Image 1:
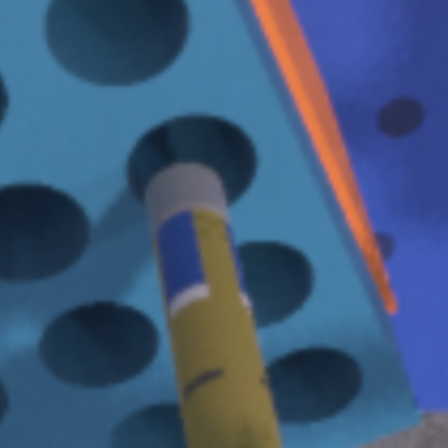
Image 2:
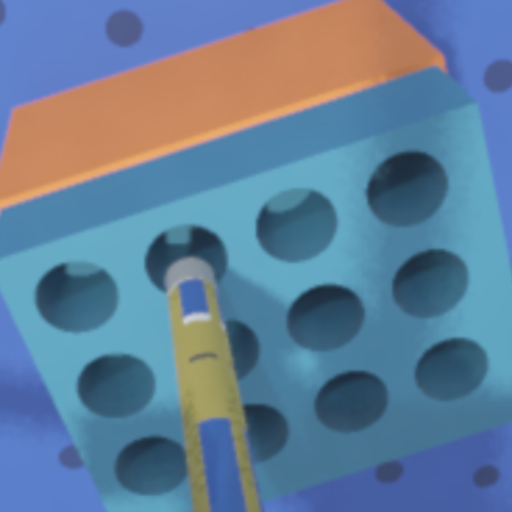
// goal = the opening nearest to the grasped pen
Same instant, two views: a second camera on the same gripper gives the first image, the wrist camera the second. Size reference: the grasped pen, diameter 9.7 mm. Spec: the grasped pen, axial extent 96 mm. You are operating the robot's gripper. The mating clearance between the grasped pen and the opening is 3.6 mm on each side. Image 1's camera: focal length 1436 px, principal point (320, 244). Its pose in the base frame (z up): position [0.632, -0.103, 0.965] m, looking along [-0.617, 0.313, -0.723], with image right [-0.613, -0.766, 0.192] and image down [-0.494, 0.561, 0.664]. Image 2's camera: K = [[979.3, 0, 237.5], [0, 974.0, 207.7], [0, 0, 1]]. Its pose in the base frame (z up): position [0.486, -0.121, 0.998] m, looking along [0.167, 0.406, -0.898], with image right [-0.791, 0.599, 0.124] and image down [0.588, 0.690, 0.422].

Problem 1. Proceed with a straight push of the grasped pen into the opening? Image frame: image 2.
Yes. It's lined up and straight, so slide it straight in.
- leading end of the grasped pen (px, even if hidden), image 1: (183, 189)
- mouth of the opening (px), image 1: (192, 168)
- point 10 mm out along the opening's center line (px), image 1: (202, 219)
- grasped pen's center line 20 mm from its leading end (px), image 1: (205, 299)
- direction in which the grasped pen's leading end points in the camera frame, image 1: [-0.20, -0.66, 0.72]
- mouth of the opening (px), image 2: (186, 261)
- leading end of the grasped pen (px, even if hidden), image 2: (189, 277)
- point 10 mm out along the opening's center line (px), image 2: (190, 285)
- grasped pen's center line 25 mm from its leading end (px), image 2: (200, 344)
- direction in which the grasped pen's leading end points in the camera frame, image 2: [-0.12, -0.42, 0.90]
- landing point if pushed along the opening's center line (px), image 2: (188, 268)
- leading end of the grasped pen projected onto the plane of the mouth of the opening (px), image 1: (179, 171)
